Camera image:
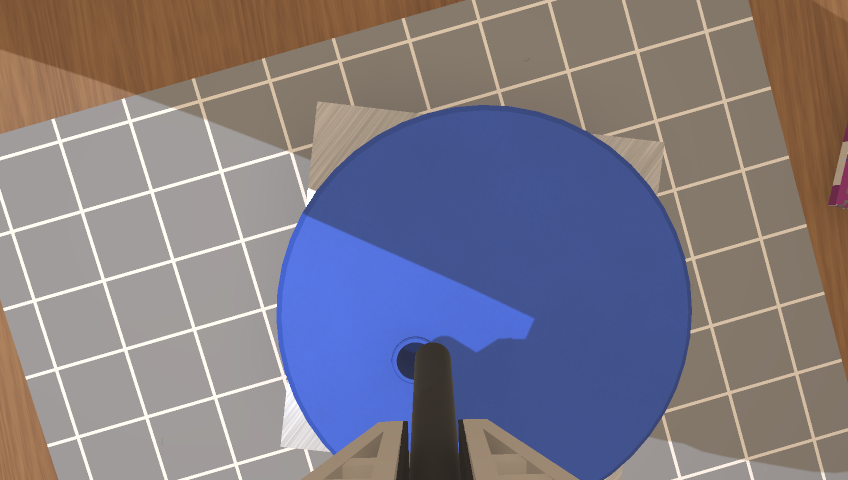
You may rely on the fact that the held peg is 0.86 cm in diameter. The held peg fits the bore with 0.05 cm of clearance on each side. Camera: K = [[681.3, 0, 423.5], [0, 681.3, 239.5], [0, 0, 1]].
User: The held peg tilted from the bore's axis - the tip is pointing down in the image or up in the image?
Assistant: up
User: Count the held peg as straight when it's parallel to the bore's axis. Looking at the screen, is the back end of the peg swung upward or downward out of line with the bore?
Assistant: downward
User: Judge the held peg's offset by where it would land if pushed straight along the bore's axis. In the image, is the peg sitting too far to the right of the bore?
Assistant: Yes
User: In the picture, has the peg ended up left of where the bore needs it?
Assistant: No
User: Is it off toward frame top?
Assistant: Yes
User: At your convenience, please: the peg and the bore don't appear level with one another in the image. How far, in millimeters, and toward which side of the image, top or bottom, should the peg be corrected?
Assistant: Toward the bottom, 2 mm
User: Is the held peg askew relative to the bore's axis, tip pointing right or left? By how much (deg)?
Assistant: 1.4 degrees right
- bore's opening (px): (415, 361)
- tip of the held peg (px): (432, 359)
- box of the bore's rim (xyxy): [396, 342, 434, 379]
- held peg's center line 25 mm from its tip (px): (433, 406)
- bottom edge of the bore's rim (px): (415, 379)
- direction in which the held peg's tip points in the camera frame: [0.01, -0.21, 0.98]
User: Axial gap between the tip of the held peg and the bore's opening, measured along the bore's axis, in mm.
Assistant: Hard to tell from nearly end-on: probably 1 to 19 mm. A side view would settle it.
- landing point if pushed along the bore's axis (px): (431, 352)
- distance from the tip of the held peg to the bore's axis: 5 mm
